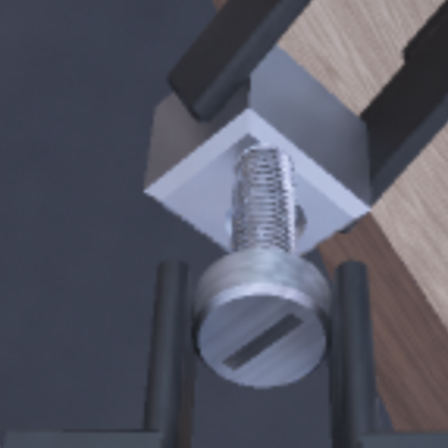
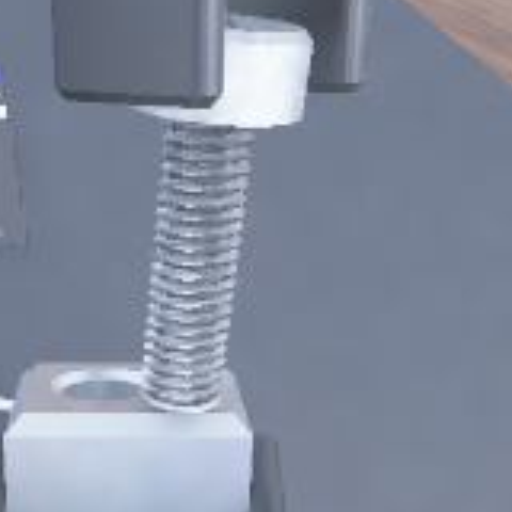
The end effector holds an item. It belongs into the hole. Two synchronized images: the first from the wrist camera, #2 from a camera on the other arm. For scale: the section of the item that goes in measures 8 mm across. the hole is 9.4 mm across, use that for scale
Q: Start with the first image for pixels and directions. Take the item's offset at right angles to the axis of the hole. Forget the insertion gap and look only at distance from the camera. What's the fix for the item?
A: Move it away from the camera.

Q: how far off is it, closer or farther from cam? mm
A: closer, 10.4 mm

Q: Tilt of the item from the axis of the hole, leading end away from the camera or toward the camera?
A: away

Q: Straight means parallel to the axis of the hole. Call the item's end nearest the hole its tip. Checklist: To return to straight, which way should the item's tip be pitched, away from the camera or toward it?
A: The tip should be pitched 7° toward the camera.
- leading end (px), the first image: (264, 168)
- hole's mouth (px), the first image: (265, 222)
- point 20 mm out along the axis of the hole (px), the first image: (261, 332)
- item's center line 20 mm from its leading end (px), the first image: (263, 264)
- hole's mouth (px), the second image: (104, 384)
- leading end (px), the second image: (180, 397)
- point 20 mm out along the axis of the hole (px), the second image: (102, 182)
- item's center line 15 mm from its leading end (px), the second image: (196, 244)
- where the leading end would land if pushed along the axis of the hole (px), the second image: (179, 405)
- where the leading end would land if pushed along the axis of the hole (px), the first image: (264, 164)
